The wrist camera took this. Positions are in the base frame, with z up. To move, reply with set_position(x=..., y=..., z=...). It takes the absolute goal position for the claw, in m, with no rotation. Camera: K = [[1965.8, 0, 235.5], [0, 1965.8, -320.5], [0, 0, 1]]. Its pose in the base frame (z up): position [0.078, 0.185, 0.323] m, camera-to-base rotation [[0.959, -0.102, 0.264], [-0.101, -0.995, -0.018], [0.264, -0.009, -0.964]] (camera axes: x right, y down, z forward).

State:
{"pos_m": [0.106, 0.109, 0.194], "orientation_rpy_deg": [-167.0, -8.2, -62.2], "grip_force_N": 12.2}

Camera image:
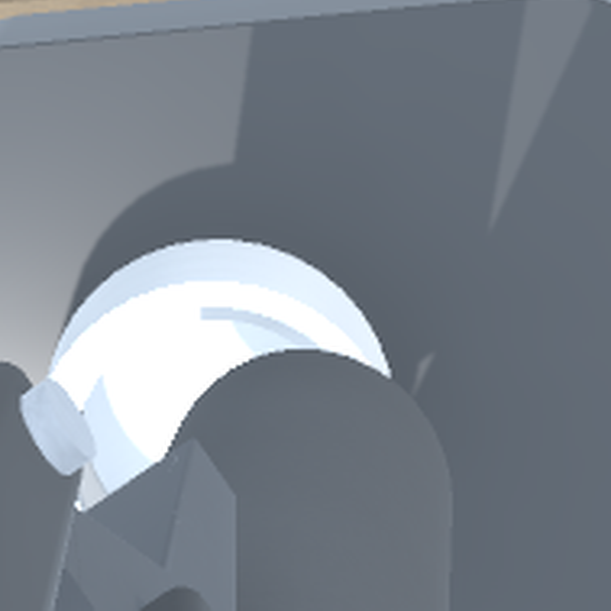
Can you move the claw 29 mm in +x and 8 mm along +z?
set_position(x=0.135, y=0.109, z=0.202)
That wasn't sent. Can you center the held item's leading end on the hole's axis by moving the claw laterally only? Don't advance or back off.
set_position(x=0.097, y=0.108, z=0.191)
